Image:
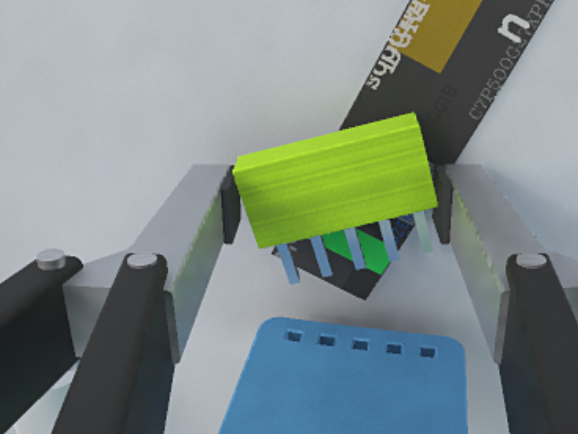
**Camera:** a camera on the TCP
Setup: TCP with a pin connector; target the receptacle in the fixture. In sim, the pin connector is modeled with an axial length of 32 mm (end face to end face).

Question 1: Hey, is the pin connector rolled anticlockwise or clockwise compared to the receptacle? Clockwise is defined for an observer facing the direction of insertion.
anticlockwise

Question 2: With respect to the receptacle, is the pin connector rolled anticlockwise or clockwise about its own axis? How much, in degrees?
anticlockwise, 7.6 degrees

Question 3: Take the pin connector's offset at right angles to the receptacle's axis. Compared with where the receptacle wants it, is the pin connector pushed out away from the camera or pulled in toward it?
Pushed out

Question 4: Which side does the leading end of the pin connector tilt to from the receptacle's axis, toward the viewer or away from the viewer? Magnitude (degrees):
toward, 0.5 degrees

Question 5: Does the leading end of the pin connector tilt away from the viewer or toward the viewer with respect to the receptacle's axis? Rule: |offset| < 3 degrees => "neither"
neither

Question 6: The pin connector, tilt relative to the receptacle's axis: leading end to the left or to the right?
right

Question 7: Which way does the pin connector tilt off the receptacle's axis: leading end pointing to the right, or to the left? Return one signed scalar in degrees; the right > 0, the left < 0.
+18.4

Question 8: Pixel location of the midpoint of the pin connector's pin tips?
(360, 266)

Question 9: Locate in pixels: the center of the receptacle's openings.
(360, 343)

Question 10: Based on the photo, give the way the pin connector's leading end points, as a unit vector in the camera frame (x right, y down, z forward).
[0.26, 0.91, 0.31]

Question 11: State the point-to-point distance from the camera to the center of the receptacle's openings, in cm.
16.3 cm

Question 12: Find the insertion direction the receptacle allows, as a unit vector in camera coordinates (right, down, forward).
[-0.06, 0.93, 0.36]

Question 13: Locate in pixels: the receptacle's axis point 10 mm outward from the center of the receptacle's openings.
(364, 310)

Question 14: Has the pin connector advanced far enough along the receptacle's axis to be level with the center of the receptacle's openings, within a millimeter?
no

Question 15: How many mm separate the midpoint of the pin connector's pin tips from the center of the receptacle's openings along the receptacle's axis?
17 mm

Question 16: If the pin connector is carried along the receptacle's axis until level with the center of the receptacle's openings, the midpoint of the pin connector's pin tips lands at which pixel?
(355, 322)
